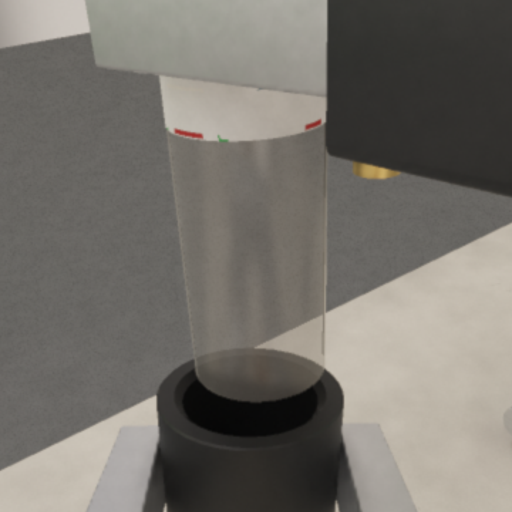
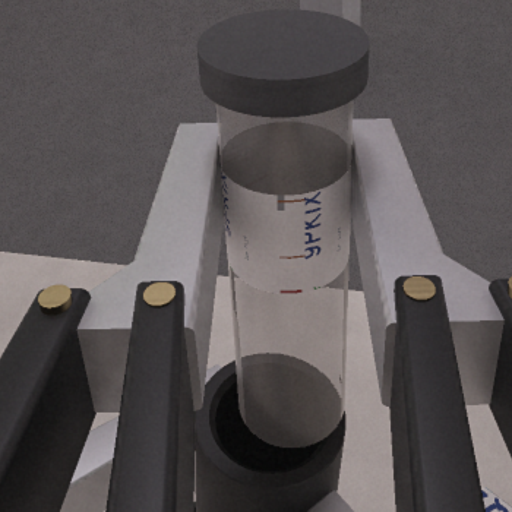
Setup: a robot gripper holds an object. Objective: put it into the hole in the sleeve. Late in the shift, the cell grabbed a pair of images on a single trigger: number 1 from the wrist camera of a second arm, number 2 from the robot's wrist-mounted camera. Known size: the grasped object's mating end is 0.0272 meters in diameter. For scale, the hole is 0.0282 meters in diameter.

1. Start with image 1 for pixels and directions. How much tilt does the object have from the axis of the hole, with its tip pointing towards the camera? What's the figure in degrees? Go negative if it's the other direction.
-3
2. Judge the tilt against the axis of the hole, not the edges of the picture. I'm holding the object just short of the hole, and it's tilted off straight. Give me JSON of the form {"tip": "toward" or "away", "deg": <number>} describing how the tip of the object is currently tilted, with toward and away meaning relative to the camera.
{"tip": "away", "deg": 3}
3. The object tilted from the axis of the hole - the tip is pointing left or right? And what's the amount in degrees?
Right, 3°
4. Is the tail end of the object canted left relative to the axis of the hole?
Yes
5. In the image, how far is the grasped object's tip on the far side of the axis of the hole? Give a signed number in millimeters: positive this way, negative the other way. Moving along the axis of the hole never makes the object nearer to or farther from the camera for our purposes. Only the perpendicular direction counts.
5.2
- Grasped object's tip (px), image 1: [260, 367]
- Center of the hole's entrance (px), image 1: [250, 392]
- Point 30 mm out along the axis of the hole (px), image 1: [249, 253]
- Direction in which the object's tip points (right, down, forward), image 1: [0.05, 0.82, 0.57]
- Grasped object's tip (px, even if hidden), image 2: [291, 400]
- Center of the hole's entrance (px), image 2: [270, 413]
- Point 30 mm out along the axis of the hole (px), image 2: [275, 328]
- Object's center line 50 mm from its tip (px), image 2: [288, 248]
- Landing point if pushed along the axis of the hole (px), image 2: [291, 408]
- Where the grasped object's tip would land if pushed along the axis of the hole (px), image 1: [260, 378]
